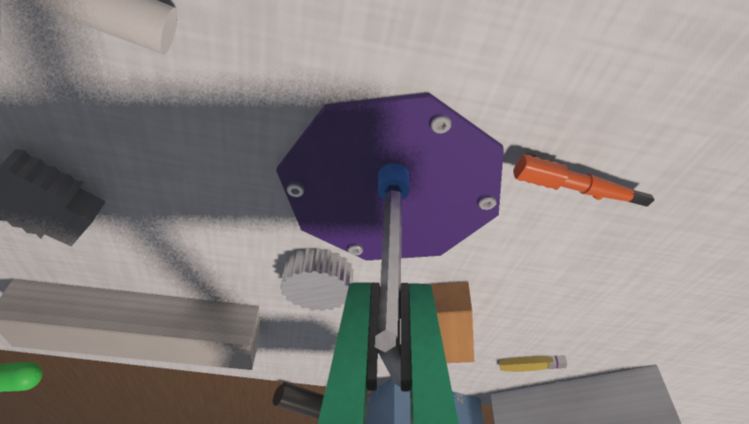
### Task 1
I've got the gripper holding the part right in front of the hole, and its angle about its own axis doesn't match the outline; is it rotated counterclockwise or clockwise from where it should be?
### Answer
It's rotated 16° clockwise from where it should be.

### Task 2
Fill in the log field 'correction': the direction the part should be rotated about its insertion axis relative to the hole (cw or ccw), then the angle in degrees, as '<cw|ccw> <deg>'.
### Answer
ccw 16
